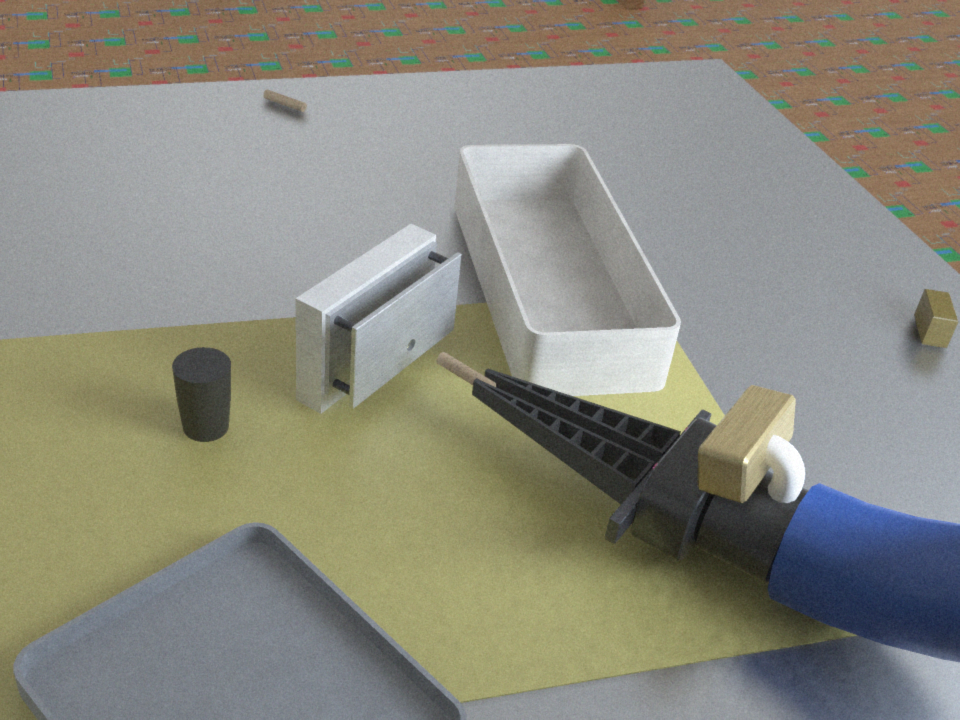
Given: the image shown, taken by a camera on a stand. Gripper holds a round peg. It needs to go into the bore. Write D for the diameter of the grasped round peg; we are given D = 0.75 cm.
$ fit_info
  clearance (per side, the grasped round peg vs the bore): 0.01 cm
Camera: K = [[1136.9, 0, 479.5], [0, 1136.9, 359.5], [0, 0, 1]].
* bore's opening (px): (411, 345)
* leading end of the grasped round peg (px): (441, 358)
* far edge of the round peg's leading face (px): (444, 359)
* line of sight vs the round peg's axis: 57.8°
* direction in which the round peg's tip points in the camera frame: [-0.74, -0.44, 0.51]
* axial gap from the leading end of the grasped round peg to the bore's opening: 0.0205 m
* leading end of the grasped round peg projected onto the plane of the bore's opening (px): (411, 342)
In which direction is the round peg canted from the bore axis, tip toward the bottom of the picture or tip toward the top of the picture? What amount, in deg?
up, 4.0°
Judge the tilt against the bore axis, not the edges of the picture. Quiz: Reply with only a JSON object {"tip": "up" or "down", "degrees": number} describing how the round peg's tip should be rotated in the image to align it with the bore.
{"tip": "down", "degrees": 4.0}
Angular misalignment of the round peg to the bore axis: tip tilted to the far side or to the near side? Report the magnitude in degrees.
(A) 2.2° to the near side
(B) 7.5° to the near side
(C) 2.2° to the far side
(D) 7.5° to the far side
D
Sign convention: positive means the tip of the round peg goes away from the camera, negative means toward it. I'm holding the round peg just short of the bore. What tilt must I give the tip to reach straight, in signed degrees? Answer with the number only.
-7.5
